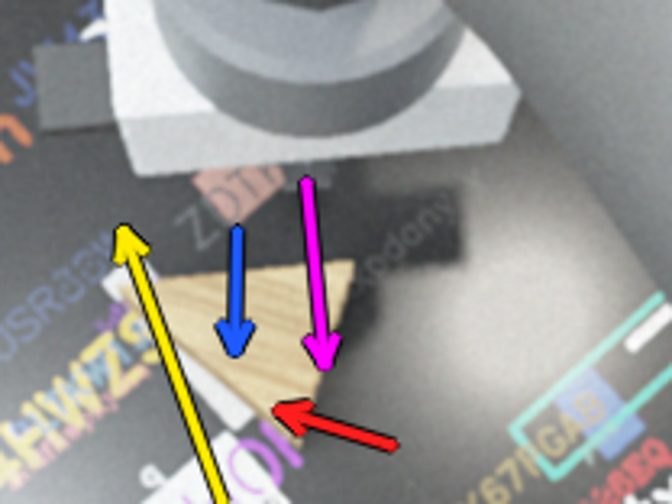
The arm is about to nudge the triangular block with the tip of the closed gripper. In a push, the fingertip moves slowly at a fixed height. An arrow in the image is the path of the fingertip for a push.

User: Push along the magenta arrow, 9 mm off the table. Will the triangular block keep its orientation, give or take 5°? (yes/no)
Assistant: no
